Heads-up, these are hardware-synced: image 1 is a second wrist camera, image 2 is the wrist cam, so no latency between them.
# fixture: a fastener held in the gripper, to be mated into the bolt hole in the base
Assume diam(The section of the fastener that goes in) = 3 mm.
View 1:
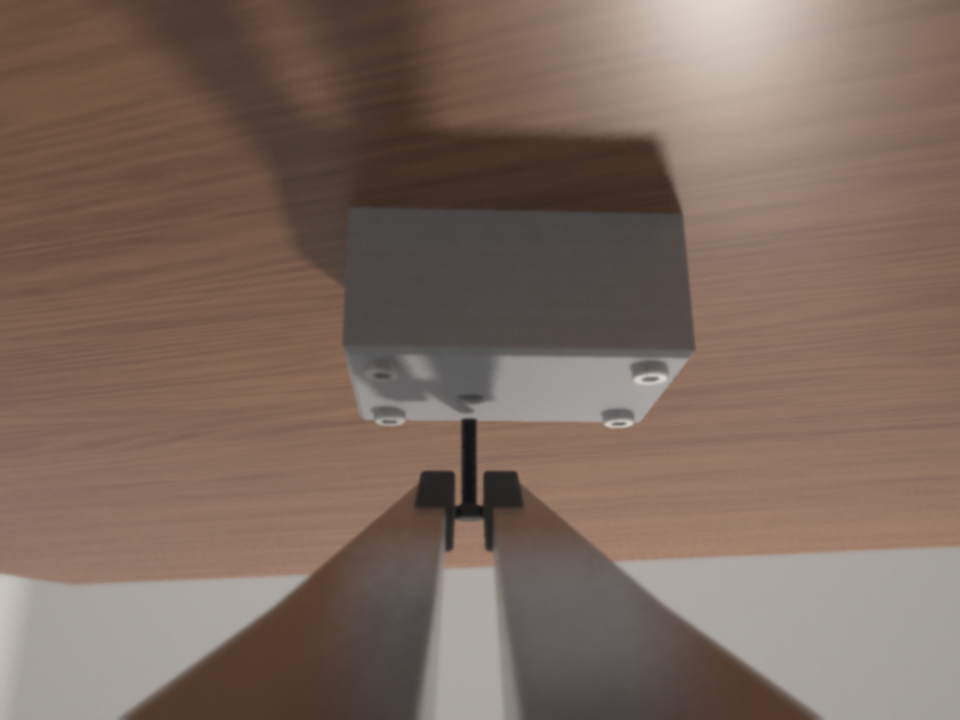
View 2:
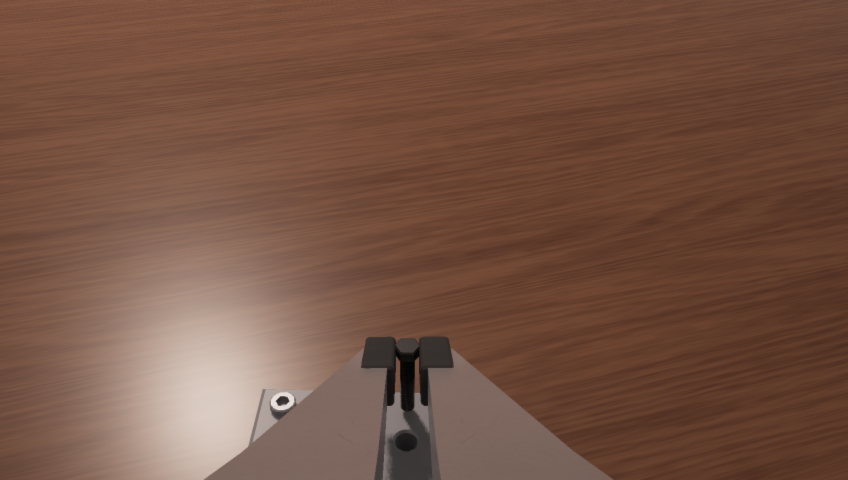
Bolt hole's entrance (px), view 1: x=470, y=399
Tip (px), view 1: x=469, y=419
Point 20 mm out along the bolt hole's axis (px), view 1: x=470, y=521
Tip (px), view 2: x=407, y=406
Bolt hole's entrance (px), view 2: x=406, y=440
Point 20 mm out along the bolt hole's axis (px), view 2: x=406, y=370
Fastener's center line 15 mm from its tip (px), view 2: x=407, y=352
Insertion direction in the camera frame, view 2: [-0.01, 0.80, 0.60]
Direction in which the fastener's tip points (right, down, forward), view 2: [-0.01, 0.82, 0.57]
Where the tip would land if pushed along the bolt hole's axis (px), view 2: x=407, y=410
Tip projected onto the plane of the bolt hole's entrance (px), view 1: x=469, y=413

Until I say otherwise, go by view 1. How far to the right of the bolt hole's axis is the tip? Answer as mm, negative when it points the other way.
-0.2

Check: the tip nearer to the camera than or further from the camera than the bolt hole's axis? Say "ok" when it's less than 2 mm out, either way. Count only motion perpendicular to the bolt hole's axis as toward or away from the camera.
Further

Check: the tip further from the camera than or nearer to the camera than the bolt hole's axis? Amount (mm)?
Further, 7.8 mm

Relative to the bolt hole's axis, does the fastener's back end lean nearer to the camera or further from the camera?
Further

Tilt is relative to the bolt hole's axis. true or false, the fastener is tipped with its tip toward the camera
true

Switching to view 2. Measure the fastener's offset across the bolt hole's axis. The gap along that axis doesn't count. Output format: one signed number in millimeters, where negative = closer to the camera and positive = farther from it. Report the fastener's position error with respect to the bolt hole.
7.8

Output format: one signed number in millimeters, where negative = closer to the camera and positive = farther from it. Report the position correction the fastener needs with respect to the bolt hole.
-7.8
